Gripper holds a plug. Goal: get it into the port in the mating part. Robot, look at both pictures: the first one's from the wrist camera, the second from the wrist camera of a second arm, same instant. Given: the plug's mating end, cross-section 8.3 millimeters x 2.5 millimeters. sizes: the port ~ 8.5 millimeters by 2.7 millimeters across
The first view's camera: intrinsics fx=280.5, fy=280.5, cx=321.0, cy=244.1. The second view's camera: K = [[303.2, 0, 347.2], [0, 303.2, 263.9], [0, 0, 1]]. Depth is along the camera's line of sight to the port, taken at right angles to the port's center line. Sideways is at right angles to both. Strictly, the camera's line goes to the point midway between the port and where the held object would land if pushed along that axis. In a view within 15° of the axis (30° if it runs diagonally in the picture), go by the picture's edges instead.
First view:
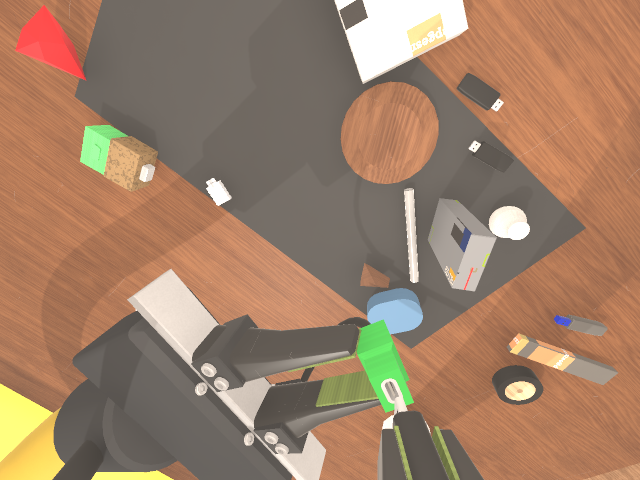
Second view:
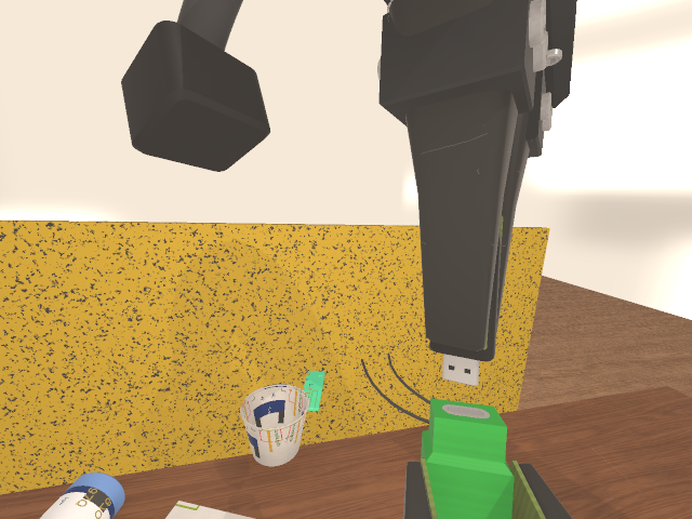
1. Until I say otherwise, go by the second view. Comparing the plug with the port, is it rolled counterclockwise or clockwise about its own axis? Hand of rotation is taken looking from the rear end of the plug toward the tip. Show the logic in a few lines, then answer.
Across its tip, its midline runs from (442, 377) to (477, 385)
Matched to the port, that would run from (442, 379) to (477, 383)
So it's rolled about 20° clockwise
Answer: clockwise
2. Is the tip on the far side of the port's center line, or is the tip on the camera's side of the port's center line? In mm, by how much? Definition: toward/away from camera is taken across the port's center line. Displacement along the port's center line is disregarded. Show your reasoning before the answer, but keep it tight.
The second view: tip at (459, 381), port at (465, 411)
The first view: tip at (398, 406), port at (392, 391)
Let g be the gap along the axis, d the offset away from the second view's camera, and s the offset to the right in the second view
s ≈ -1.7 mm
In the second view it looks 6.3 mm out along the axis: 0.91 g + 0.41 d = 6.3
In the first view it looks 0.3 mm across the axis (right is positive): 0.99 d - 0.12 s = 0.3
Solving: g = 6.9 mm, d = 0.1 mm
Answer: 0.1 mm to the far side
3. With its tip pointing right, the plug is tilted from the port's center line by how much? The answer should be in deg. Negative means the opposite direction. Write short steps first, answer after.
Tip at (459, 381)
10 mm back along its center line: (461, 340)
If it were straight, that would be at (462, 340)
The difference has a component of 0.3 px left
At about 4.43 px/mm, that's 0.3 / 4.43 = 0.1 mm
Its rear end leans asin(0.1 / 10) = 1° that way, so its tip points right
Answer: +1
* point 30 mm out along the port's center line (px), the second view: (472, 287)
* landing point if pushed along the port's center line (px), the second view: (458, 409)
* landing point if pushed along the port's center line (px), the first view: (391, 387)
